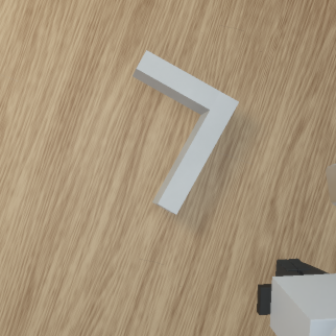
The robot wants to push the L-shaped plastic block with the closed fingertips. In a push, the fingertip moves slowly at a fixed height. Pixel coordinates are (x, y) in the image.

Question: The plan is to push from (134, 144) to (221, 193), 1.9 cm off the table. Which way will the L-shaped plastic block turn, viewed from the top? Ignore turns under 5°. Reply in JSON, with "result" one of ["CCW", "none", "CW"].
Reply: {"result": "CCW"}
